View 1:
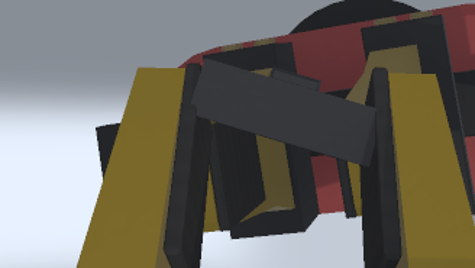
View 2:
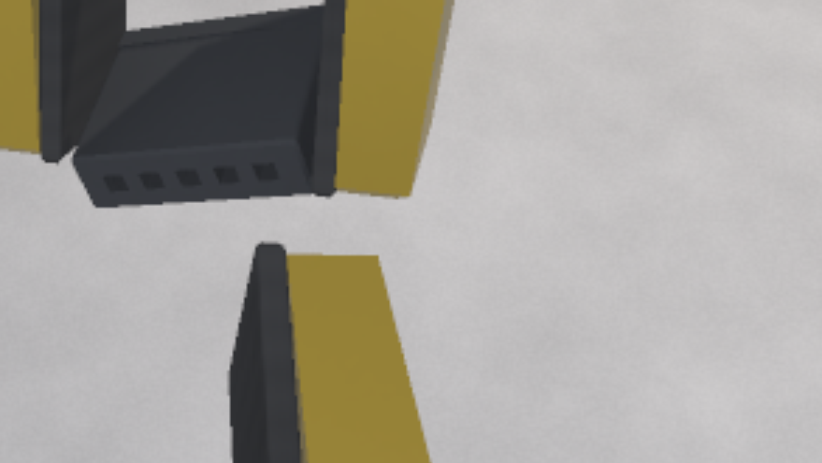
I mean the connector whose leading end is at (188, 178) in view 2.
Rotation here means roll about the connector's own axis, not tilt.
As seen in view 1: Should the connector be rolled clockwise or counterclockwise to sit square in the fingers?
Counterclockwise

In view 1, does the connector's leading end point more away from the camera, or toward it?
Away

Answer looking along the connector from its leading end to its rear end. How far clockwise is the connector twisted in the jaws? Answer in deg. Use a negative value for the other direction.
-15

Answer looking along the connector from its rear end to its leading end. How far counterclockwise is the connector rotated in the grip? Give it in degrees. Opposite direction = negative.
-15

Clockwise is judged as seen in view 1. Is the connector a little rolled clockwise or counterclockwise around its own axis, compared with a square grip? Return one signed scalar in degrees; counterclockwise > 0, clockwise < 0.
-15
